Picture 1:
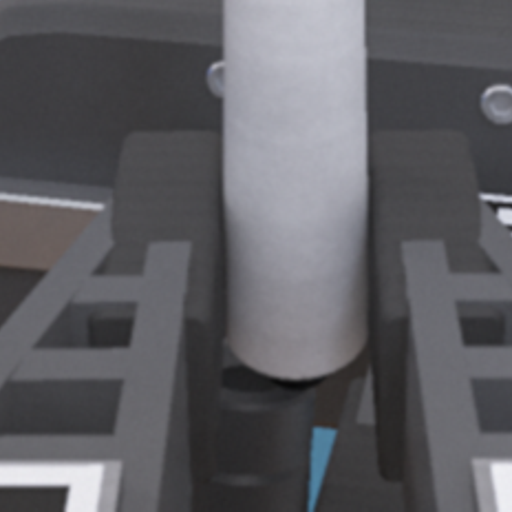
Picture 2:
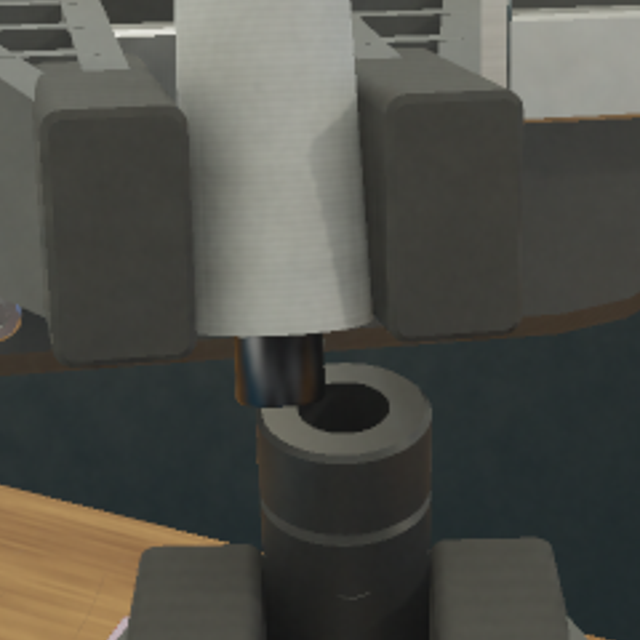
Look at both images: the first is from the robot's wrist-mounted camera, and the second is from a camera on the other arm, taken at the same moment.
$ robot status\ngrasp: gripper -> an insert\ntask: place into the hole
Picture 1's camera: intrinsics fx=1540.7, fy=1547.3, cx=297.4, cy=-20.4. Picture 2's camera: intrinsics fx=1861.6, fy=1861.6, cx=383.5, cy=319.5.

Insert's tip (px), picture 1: (297, 367)
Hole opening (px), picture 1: (249, 378)
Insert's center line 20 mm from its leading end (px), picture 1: (295, 180)
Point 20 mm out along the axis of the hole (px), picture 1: (259, 146)
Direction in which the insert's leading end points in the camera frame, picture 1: [0.01, 0.85, 0.53]
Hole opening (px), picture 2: (343, 407)
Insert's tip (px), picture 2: (281, 400)
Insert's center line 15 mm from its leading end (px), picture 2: (269, 161)
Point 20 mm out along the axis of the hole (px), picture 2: (338, 122)
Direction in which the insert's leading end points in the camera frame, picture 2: [0.04, 0.99, 0.13]
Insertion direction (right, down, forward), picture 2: [0.01, 0.85, 0.52]
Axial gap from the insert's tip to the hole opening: 1 mm
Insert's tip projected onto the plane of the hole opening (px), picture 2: (282, 415)
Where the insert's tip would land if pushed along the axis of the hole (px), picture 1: (296, 380)
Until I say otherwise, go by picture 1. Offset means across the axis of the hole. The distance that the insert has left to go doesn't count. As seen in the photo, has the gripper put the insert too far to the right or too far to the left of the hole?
It has put it too far to the right.
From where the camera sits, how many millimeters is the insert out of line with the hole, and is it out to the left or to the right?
4 mm, to the right
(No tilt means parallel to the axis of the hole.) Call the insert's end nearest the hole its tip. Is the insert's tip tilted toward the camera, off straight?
No.
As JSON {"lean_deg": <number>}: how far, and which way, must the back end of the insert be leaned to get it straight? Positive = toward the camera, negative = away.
{"lean_deg": -24}
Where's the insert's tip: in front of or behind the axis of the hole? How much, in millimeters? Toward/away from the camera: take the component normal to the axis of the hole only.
0 mm
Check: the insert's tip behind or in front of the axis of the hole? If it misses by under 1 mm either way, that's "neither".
neither
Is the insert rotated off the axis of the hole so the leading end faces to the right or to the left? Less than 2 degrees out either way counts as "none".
Right
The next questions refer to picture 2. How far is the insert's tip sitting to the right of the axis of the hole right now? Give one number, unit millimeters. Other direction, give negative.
-4
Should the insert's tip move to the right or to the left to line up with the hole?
Right
